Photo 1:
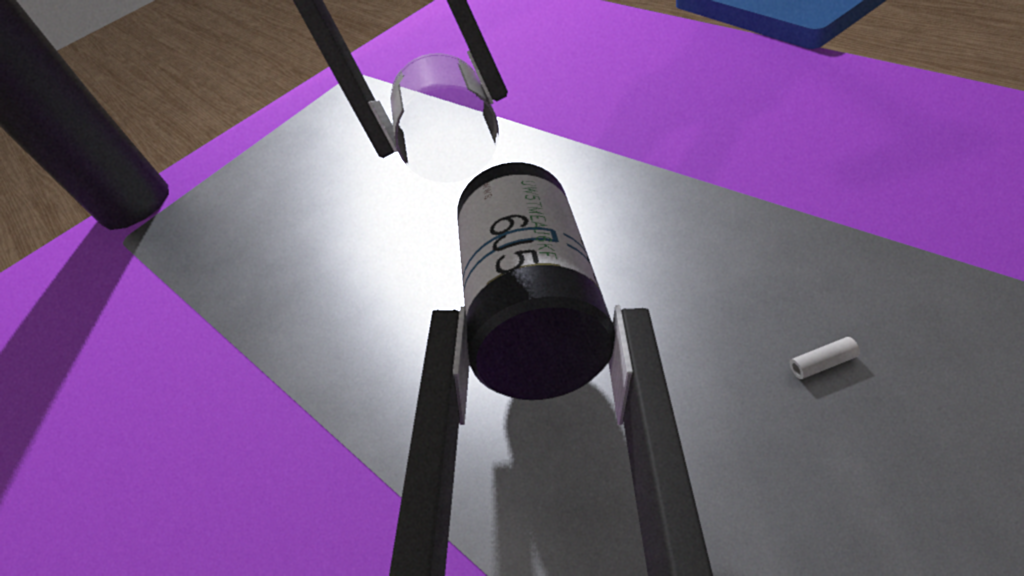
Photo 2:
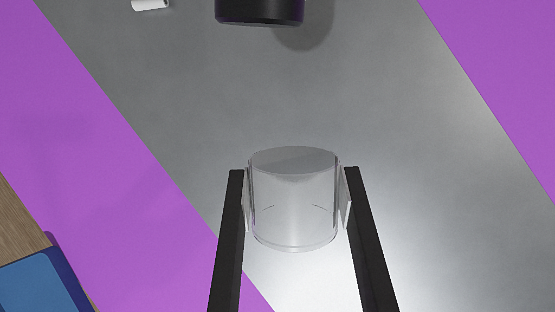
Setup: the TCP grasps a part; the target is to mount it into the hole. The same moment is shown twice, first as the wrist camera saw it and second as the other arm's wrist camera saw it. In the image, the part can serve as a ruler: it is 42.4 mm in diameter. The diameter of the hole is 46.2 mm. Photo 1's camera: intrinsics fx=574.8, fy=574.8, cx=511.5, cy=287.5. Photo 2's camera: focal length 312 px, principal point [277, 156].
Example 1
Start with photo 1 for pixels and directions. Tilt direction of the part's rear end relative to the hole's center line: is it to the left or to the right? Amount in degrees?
4.9° left
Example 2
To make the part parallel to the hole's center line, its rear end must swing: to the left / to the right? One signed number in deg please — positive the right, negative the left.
+4.9
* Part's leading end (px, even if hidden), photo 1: [511, 208]
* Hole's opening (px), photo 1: [448, 137]
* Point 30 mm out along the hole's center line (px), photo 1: [456, 168]
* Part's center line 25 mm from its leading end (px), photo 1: [520, 248]
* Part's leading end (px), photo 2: [259, 25]
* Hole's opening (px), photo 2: [293, 158]
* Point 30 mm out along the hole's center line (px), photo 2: [292, 101]
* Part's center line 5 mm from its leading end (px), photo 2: [259, 14]
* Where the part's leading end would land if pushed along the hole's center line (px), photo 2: [265, 155]
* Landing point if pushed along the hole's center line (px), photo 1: [482, 132]
